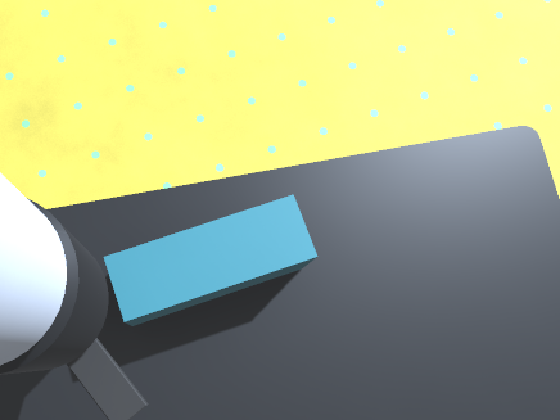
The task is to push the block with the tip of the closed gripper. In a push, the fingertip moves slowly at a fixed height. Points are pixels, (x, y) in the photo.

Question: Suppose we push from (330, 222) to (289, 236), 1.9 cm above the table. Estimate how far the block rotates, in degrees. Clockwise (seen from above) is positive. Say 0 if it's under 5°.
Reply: 0
